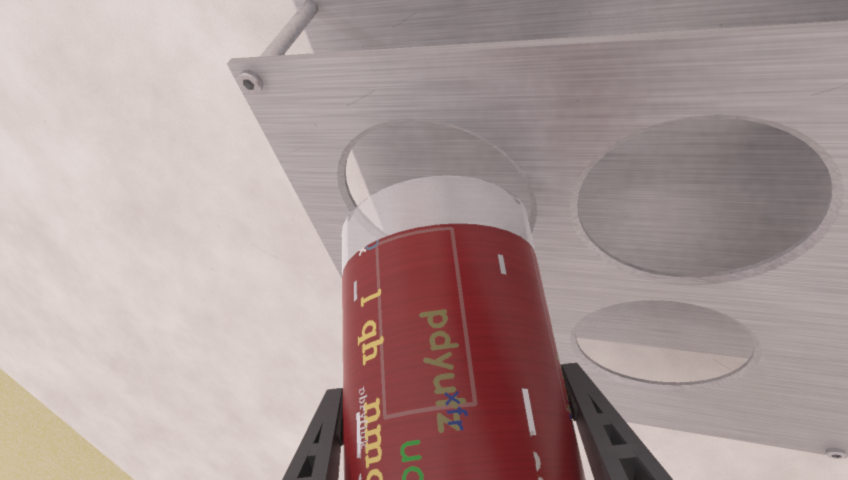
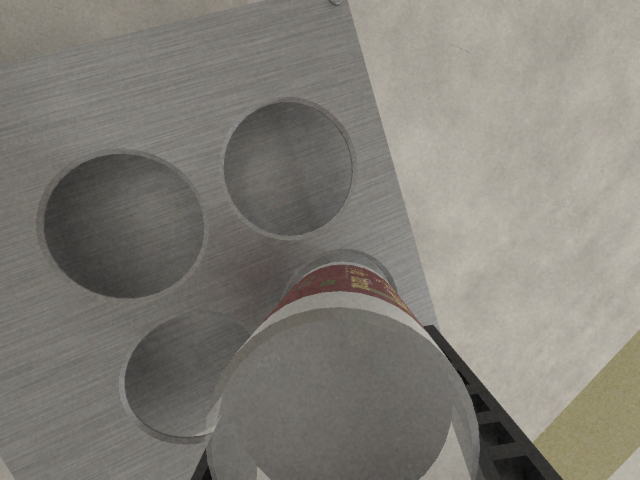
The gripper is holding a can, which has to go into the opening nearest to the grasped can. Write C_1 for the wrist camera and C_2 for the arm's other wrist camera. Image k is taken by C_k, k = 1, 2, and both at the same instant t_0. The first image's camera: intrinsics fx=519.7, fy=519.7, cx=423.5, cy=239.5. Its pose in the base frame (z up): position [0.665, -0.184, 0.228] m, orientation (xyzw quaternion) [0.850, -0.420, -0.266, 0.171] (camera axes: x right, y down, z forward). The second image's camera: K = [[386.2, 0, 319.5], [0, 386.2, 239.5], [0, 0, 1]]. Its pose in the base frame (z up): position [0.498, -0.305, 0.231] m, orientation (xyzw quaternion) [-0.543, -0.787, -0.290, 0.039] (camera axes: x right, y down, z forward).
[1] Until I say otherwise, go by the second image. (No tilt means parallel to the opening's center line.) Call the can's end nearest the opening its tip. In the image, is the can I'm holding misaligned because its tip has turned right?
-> Yes
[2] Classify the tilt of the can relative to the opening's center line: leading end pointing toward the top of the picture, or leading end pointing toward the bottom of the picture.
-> Down
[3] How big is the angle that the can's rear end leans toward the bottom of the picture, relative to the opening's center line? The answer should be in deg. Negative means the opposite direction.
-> -6
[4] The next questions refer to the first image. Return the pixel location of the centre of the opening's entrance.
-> (433, 202)
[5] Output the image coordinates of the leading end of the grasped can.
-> (434, 227)
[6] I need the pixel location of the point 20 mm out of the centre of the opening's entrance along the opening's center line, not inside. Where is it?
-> (416, 250)
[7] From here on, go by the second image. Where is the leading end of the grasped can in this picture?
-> (342, 319)
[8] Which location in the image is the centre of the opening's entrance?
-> (340, 312)
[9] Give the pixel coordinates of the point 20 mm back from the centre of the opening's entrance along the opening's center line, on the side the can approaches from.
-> (356, 326)
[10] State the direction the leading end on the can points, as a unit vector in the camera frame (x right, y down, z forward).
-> [0.07, -0.03, 1.00]
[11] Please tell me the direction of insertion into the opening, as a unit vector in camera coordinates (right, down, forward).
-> [-0.29, -0.14, 0.95]
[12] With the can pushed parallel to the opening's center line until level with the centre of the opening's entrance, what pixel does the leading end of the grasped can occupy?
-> (335, 313)
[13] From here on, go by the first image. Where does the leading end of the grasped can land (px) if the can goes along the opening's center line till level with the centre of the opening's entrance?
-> (441, 204)
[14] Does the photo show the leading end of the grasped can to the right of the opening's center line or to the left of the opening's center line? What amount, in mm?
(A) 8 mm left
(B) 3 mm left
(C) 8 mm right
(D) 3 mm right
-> D
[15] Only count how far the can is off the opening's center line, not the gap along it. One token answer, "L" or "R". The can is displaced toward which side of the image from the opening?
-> R
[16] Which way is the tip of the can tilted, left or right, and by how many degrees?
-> Left, 21 degrees
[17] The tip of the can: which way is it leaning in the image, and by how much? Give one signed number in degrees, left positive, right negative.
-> 21°
